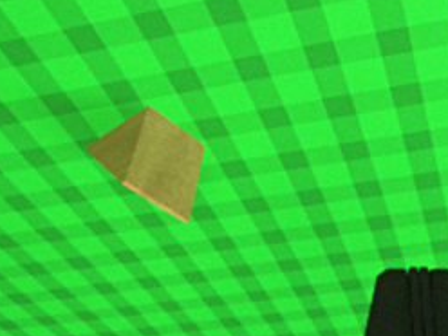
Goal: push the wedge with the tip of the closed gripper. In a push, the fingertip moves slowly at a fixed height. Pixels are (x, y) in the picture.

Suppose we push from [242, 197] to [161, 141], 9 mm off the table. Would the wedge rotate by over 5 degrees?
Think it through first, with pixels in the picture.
In the picture, it goes mostly left.
The center of mass is at [148, 164]. Projected to the push's height, it's at [150, 156].
The push's line passes above the center of mass.
Pushing left, above the center of mass, turns it counterclockwise.
Answer: Yes
